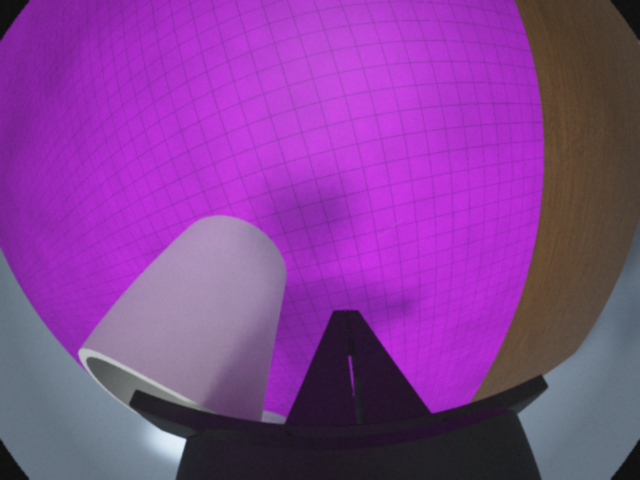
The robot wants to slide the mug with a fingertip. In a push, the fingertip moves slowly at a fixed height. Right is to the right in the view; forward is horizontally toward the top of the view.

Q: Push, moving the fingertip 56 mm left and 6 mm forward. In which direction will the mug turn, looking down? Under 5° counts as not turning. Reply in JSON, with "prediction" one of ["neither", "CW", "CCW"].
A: {"prediction": "CCW"}
